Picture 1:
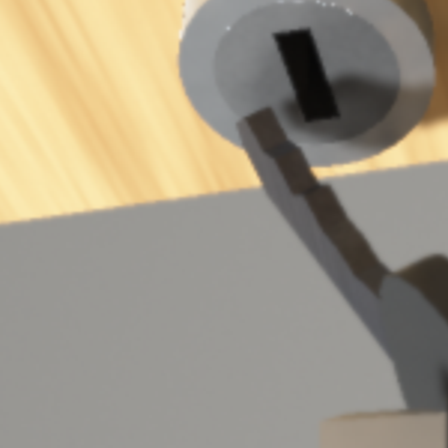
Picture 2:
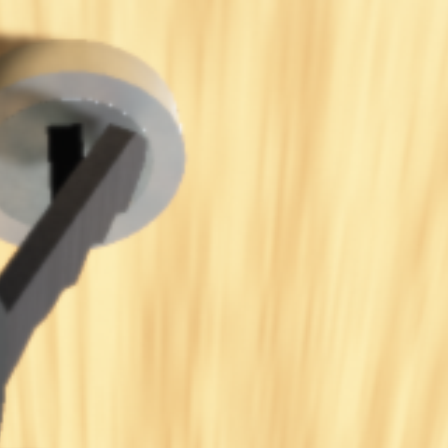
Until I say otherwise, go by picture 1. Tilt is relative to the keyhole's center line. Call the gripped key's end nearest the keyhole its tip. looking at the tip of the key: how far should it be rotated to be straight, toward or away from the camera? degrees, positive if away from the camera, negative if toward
-8.9°
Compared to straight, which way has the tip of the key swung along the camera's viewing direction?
Away from the camera
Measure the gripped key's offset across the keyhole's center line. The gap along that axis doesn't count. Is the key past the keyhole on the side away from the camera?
Yes
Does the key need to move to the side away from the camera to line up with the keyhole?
No
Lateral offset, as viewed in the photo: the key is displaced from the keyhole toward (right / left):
Left
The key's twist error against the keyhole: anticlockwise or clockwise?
The twist error is clockwise.
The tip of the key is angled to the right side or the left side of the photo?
It is angled to the left side.
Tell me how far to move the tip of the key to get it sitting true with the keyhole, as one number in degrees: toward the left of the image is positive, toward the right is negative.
-28.4°
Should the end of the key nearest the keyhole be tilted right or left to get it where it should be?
right
